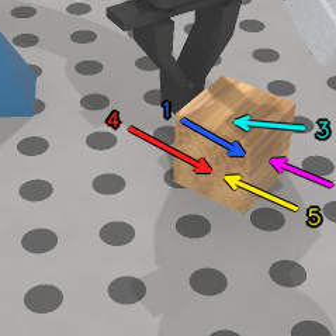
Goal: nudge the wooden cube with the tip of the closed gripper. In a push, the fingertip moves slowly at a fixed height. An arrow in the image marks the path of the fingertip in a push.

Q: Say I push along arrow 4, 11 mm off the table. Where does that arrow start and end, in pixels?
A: From (130, 128) to (208, 170)

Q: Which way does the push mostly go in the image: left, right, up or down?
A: right

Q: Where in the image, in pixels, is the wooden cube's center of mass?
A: (233, 143)

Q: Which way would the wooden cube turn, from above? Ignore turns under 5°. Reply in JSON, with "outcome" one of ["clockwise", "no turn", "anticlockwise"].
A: {"outcome": "anticlockwise"}
